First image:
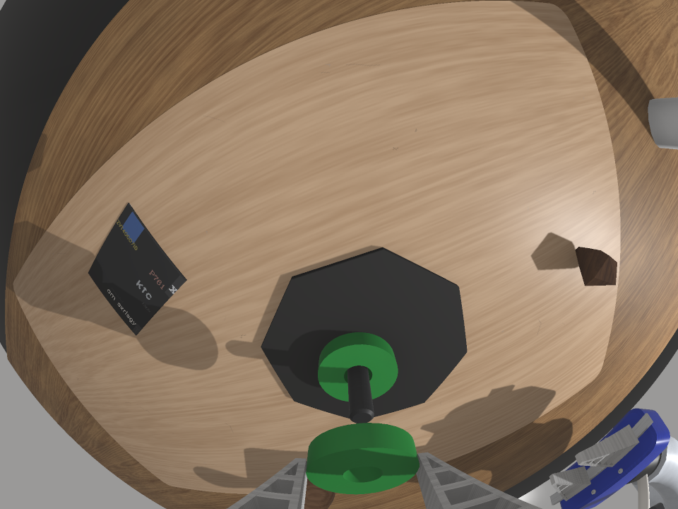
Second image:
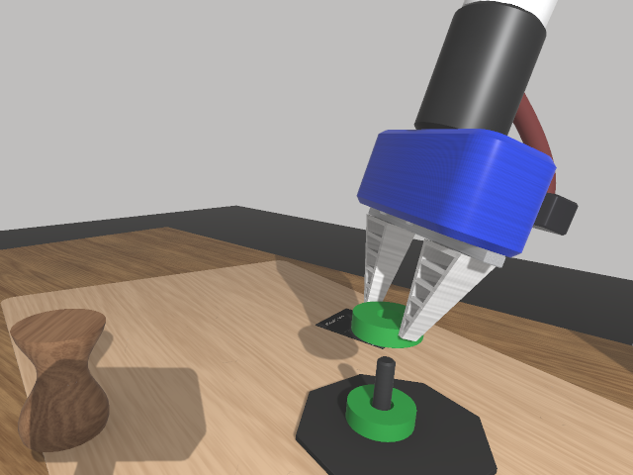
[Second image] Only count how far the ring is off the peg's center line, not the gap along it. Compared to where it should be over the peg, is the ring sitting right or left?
left
